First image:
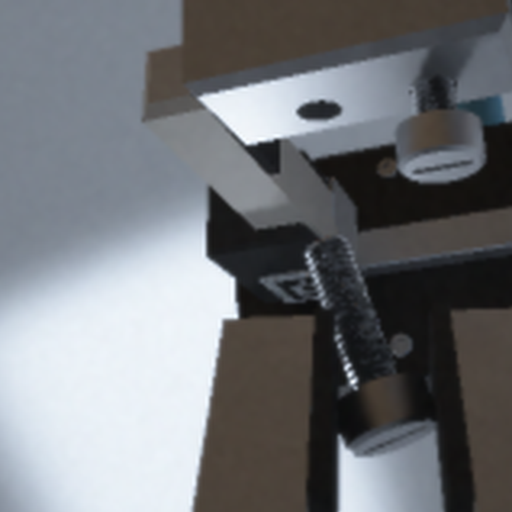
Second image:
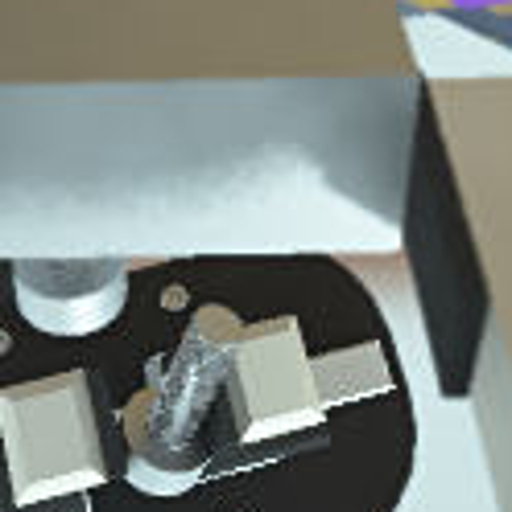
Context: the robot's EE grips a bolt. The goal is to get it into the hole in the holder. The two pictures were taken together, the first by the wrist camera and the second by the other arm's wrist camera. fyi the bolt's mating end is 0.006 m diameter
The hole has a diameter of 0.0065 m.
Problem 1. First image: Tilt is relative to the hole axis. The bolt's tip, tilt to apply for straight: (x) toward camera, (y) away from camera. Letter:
x
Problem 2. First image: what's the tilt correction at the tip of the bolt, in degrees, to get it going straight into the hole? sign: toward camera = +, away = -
+8°
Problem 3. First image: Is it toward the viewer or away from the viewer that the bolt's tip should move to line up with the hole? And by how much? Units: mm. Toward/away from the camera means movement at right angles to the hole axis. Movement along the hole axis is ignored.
Away, 3.7 mm
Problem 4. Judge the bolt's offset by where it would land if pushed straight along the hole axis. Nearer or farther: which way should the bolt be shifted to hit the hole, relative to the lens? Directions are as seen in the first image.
Farther
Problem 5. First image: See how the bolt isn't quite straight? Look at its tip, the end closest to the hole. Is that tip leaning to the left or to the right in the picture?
Left
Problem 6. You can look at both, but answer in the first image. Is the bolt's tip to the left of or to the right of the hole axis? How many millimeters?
Left, 0.3 mm
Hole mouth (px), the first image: (319, 111)
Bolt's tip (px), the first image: (325, 247)
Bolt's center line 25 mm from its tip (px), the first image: (393, 433)
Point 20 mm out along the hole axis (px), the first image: (327, 247)
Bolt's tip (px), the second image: (218, 325)
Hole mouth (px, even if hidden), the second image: (230, 209)
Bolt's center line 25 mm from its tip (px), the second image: (158, 450)
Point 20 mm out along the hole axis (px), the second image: (228, 344)
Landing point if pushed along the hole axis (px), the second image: (220, 184)
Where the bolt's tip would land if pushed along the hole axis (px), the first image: (316, 99)
